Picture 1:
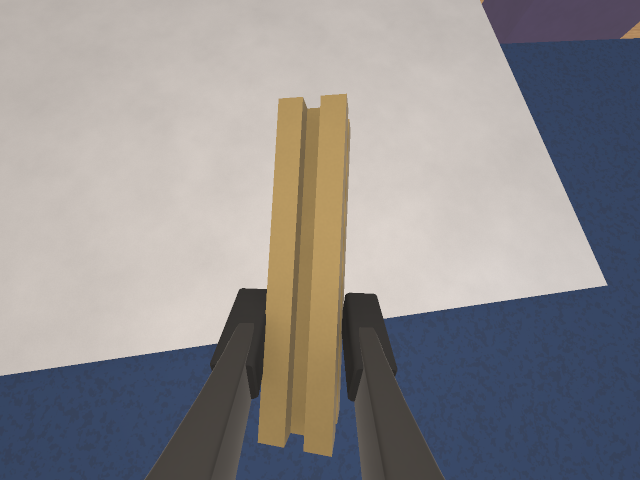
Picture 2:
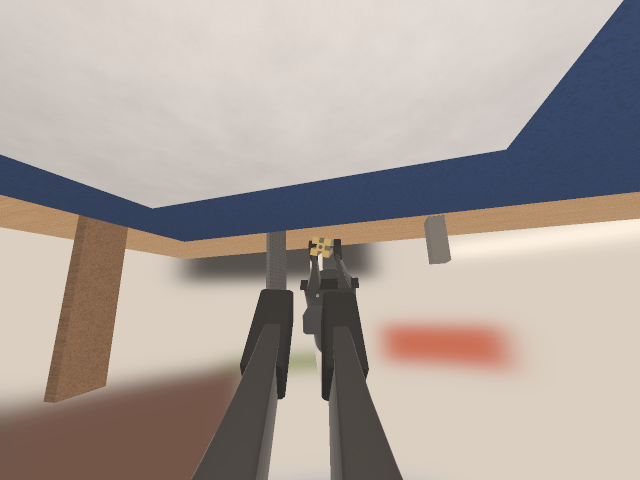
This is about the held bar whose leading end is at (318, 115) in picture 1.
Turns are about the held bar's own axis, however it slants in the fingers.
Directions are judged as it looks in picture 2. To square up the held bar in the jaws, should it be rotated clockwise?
no
